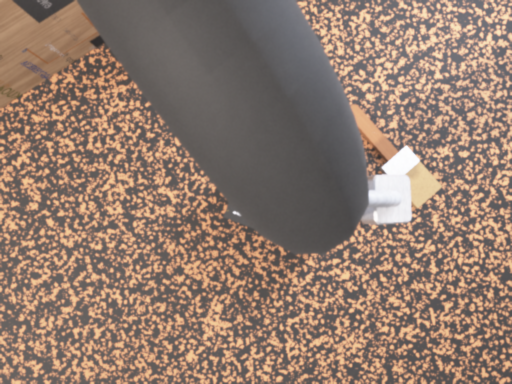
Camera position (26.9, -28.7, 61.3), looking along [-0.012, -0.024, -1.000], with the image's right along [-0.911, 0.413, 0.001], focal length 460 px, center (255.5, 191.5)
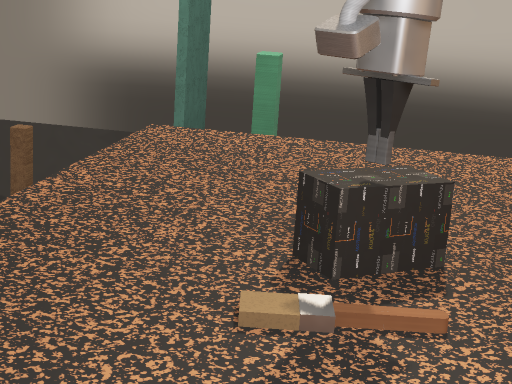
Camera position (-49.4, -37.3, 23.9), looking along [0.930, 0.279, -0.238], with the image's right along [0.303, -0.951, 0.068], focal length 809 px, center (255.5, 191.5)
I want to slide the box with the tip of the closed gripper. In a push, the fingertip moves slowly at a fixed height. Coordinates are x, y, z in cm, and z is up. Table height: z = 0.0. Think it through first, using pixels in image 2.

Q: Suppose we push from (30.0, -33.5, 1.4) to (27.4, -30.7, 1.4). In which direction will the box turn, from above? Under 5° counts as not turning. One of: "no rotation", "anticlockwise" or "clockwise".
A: Center of mass: (372, 219)
Path: (446, 240) to (414, 242)
The line of the push goes through the center of mass.
That leaves almost no lever to turn it.
Answer: no rotation
